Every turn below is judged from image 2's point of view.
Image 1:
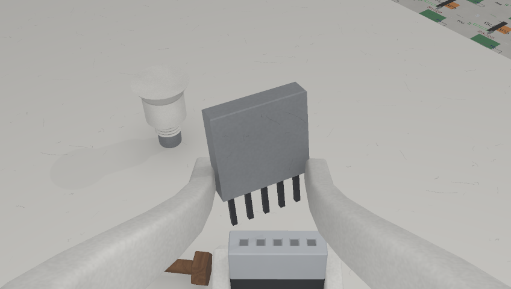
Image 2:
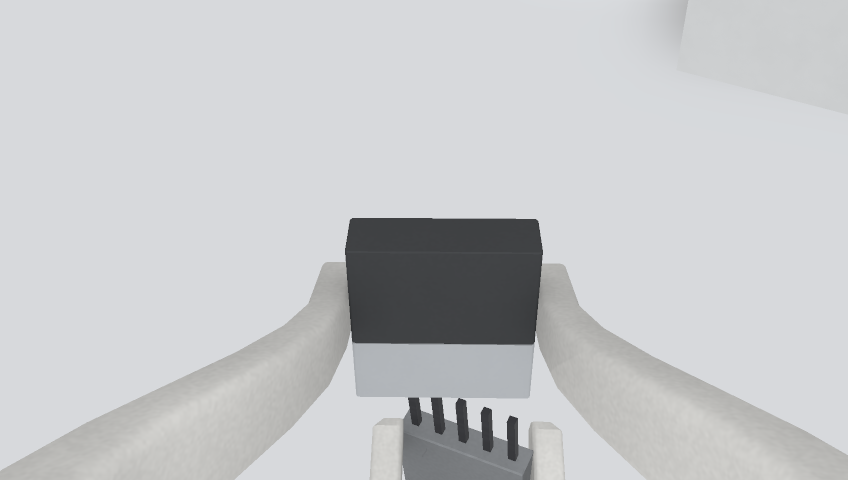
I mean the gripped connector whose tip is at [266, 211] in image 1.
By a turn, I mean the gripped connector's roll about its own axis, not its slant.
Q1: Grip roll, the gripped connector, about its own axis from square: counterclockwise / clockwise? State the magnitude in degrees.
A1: clockwise, 25 degrees
